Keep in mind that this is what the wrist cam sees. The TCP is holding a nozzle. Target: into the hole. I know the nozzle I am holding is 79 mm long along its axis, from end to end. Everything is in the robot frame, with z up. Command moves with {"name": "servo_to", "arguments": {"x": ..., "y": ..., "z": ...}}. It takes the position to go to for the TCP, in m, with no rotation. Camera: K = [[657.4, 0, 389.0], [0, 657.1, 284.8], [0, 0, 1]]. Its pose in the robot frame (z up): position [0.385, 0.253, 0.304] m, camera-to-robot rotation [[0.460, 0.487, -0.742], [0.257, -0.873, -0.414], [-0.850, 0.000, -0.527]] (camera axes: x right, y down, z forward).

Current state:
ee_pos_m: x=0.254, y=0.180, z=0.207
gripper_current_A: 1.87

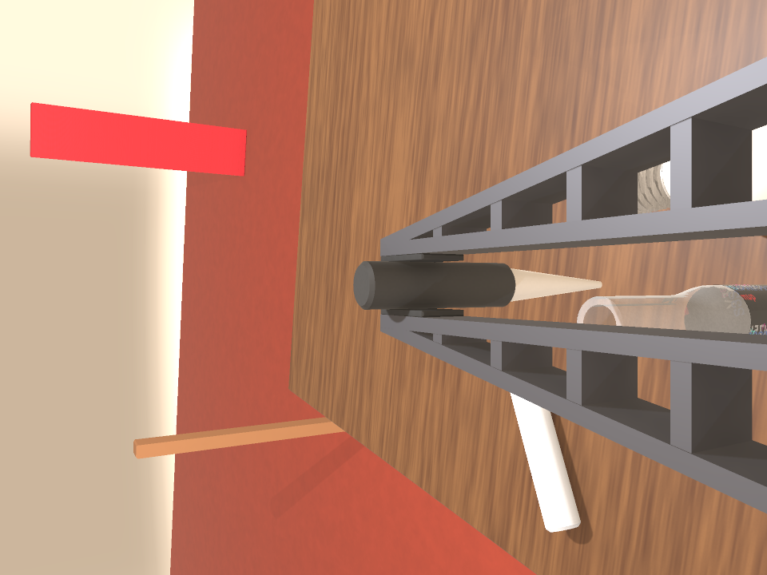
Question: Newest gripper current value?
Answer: 1.87 A
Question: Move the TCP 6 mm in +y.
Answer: {"name": "servo_to", "arguments": {"x": 0.254, "y": 0.186, "z": 0.207}}
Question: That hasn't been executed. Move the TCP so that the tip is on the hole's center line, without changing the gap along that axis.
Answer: {"name": "servo_to", "arguments": {"x": 0.258, "y": 0.168, "z": 0.207}}
